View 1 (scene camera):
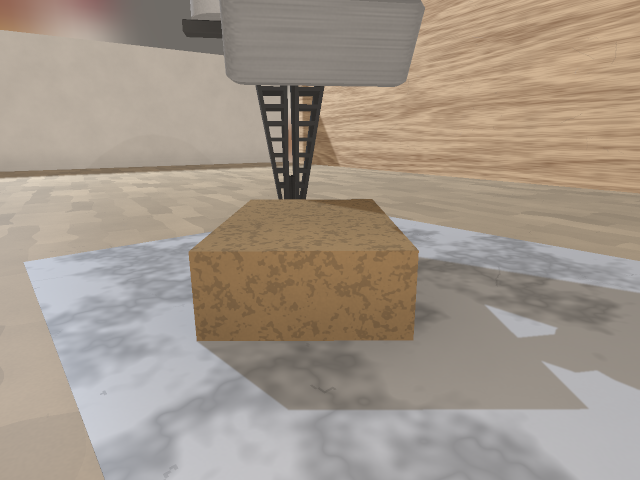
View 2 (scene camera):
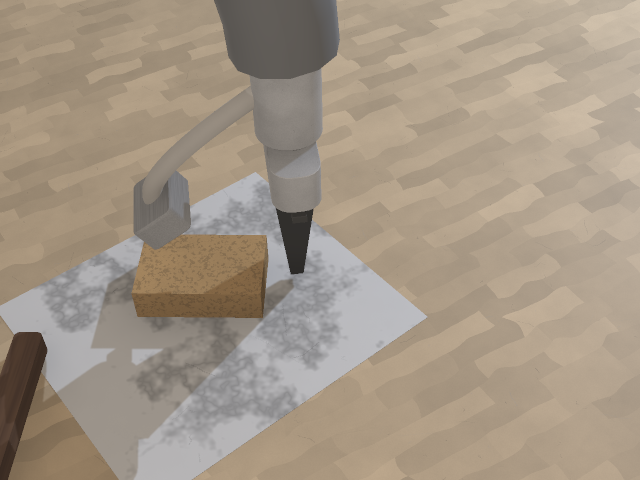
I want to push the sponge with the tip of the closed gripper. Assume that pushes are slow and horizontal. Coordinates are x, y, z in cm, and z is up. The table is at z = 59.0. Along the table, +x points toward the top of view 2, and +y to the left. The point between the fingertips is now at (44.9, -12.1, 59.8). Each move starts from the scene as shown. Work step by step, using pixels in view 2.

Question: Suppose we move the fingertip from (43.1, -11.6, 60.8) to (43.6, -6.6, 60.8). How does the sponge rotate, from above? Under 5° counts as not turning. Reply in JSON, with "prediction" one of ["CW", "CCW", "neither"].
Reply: Center of mass: (203, 275)
Path: (288, 277) to (226, 273)
The line of the push goes through the center of mass.
That leaves almost no lever to turn it.
Answer: {"prediction": "neither"}

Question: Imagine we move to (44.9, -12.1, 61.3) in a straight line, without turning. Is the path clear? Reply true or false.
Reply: Path of the gripper's tip: (296, 269) to (295, 256)
Height above the table: 0.8 cm to 2.3 cm
Nothing is in the way.
Answer: true
